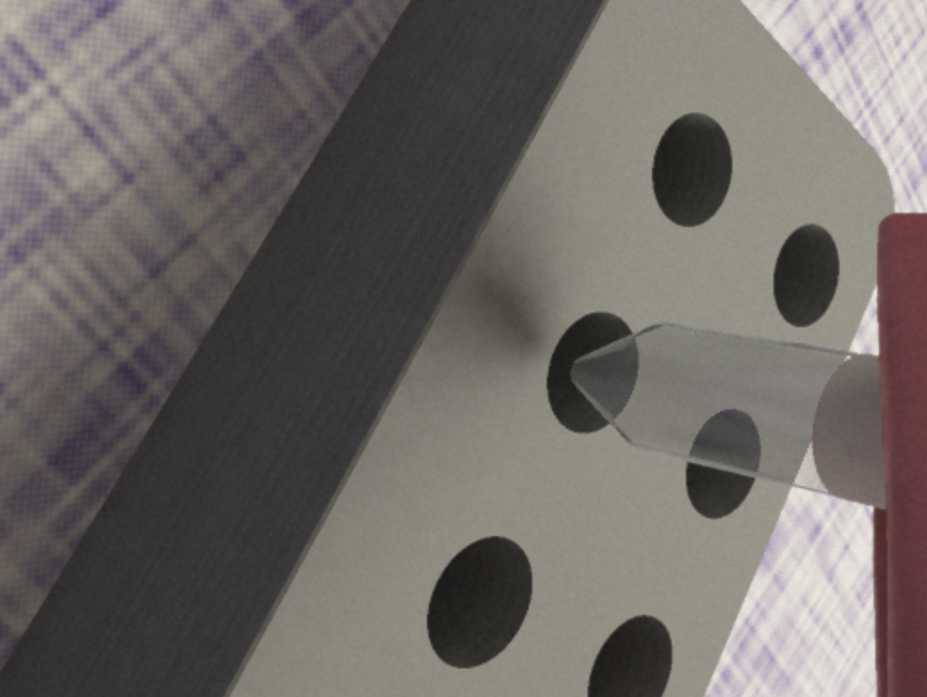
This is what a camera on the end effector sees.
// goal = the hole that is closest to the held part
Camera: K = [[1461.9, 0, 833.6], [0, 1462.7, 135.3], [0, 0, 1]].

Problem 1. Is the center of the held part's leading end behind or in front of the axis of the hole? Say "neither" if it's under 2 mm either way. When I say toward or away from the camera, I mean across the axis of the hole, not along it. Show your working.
Tip at [582, 371], hole at [594, 372]
Gap along the axis ≈ 4.6 mm
Pushed straight in, it lands at [551, 363]
Its miss has a component of 43.6 px toward the viewer
Scale that way ≈ 7.25 px/mm
Offset = 43.6 / 7.25 = 6.0 mm
Answer: In front
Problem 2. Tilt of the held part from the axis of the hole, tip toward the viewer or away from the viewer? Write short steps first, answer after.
Tip at [582, 371]
30 mm back along its center line: [817, 418]
If it were straight, that would be at [820, 431]
The difference has a component of 6.2 px toward the viewer
At about 7.11 px/mm, that's 6.2 / 7.11 = 0.9 mm
Its rear end leans asin(0.9 / 30) = 2° that way, so its tip points away from the viewer
Answer: Away
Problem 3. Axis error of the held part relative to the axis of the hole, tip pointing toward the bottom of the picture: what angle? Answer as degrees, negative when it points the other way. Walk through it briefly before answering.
Tip at [582, 371]
30 mm back along its center line: [817, 418]
If it were straight, that would be at [820, 431]
The difference has a component of 12.0 px toward the top of the picture
At about 12.01 px/mm, that's 12.0 / 12.01 = 1.0 mm
Its rear end leans asin(1.0 / 30) = 2° that way, so its tip points toward the bottom of the picture
Answer: +2
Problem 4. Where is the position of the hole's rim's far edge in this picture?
[635, 382]
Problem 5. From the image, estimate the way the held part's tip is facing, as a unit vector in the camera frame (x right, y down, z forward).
[-0.77, -0.03, 0.64]
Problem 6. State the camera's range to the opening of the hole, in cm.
15.4 cm
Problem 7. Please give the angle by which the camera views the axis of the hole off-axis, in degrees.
44°
